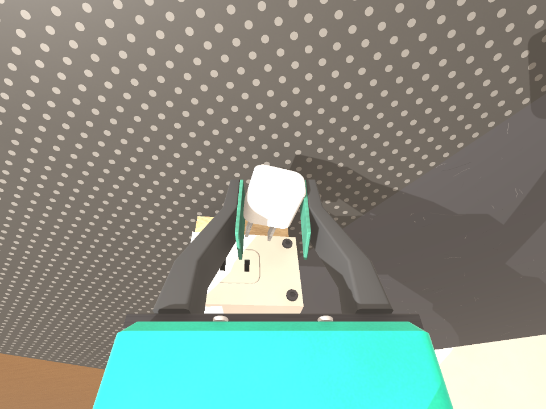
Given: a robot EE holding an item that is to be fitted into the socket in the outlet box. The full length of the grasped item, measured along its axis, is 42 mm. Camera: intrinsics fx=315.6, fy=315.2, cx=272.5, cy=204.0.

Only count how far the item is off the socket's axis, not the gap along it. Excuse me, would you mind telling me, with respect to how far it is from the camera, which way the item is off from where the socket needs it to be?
Too far from the camera
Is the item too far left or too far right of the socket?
right
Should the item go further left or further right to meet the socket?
left
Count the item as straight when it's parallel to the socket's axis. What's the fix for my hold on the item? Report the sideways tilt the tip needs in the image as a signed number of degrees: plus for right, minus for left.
8°
